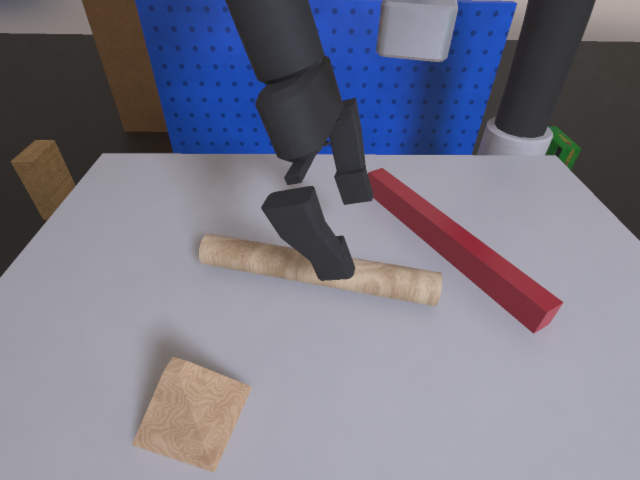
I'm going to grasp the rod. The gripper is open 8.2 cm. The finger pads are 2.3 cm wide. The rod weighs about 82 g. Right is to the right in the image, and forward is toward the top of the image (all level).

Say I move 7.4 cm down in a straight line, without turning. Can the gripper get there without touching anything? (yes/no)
no
